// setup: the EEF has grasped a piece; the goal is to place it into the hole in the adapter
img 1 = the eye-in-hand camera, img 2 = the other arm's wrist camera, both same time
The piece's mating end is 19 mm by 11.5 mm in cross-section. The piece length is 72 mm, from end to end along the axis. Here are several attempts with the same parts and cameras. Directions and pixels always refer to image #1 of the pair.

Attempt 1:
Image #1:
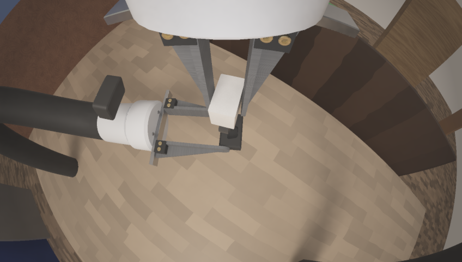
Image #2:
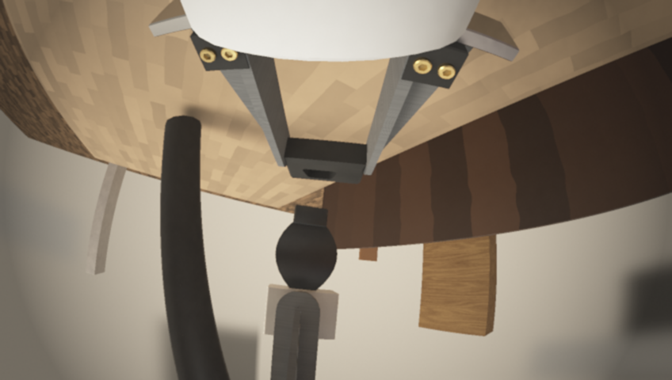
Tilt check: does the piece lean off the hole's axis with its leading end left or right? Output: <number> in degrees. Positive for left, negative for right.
0
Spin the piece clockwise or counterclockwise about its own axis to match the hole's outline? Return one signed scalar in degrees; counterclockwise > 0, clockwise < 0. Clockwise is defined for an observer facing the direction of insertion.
10
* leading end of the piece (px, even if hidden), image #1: (227, 126)
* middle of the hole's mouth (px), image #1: (232, 131)

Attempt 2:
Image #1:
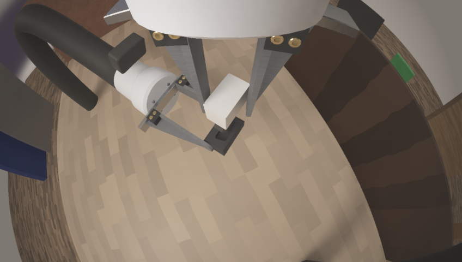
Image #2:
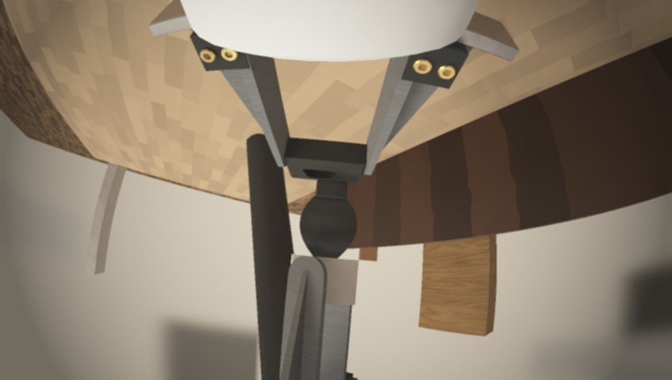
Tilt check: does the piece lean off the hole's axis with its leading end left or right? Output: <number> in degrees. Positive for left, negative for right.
2
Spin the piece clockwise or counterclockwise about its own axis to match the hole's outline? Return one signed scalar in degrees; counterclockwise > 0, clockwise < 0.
1
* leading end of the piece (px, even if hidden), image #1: (227, 126)
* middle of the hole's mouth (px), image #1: (224, 133)

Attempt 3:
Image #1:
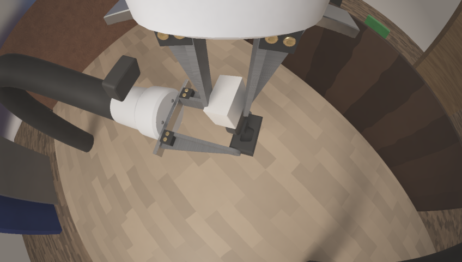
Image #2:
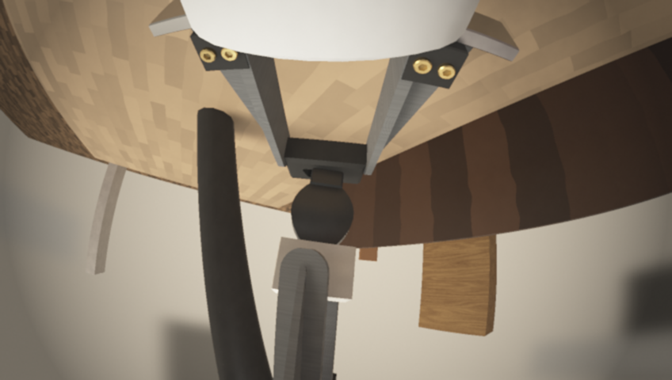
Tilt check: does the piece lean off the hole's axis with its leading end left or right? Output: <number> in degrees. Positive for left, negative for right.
-12
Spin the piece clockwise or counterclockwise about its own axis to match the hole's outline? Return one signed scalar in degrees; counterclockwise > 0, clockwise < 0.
4
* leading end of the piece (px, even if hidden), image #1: (242, 127)
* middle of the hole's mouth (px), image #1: (247, 134)
